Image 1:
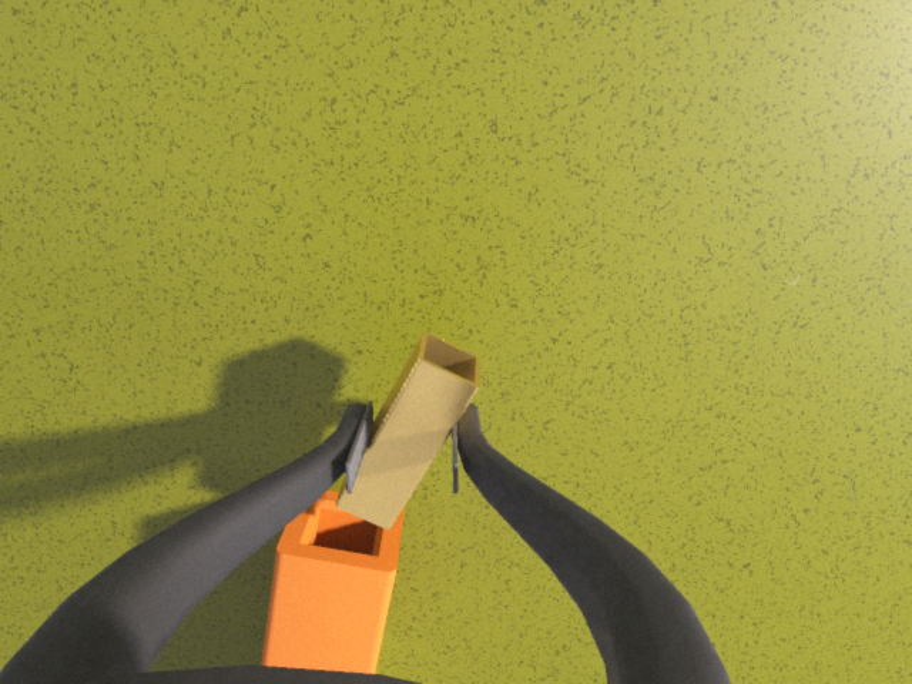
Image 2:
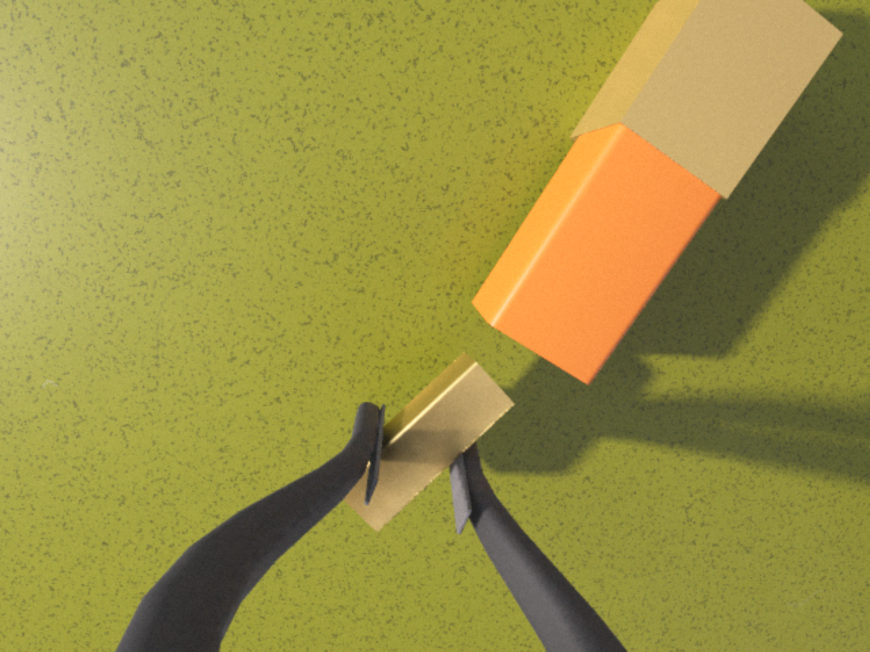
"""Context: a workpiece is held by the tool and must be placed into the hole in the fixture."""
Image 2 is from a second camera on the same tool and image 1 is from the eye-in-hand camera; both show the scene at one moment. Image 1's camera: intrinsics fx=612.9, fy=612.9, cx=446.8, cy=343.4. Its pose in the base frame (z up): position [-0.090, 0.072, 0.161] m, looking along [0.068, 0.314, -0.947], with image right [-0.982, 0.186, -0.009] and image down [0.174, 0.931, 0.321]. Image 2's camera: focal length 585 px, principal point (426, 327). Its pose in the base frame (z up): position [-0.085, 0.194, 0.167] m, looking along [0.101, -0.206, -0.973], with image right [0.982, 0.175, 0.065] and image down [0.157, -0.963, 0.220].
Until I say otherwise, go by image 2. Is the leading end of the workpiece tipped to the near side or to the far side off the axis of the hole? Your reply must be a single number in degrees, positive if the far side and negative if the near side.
12
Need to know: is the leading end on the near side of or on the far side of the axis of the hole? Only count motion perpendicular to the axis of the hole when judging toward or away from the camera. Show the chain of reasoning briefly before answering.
Image 2: leading end at (488, 377), hole at (526, 340)
Image 1: leading end at (367, 498), hole at (345, 526)
Let g be the gap along the axis, d the offset away from image 2's camera, and s the offset to the right in image 2
s ≈ -2.9 mm
In image 2 it looks 13.1 mm out along the axis: 1.0 g - 0.08 d = 13.1
In image 1 it looks 7.3 mm out along the axis: 0.81 g + 0.57 d - 0.15 s = 7.3
Solving: g = 12.6 mm, d = -5.9 mm
Answer: near side
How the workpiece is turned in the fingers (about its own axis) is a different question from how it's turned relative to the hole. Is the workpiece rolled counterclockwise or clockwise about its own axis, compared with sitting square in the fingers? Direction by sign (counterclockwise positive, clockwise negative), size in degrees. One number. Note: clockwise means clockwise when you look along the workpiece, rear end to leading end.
-3
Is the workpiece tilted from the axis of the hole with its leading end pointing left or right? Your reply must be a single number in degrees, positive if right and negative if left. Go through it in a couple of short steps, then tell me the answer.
Leading end at (488, 377)
30 mm back along its center line: (401, 457)
If it were straight, that would be at (425, 470)
The difference has a component of 26.4 px left
At about 3.9 px/mm, that's 26.4 / 3.9 = 6.8 mm
Its rear end leans asin(6.8 / 30) = 13° that way, so its leading end points right
Answer: 13
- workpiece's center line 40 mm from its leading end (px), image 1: (439, 377)
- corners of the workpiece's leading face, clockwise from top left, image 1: (346, 468), (398, 491), (390, 530), (334, 506)
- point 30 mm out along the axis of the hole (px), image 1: (363, 426)
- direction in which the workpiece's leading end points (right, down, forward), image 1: [-0.46, 0.79, 0.40]
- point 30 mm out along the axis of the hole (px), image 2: (464, 433)
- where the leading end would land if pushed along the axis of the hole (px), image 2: (516, 336)
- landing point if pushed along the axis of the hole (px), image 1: (360, 539)
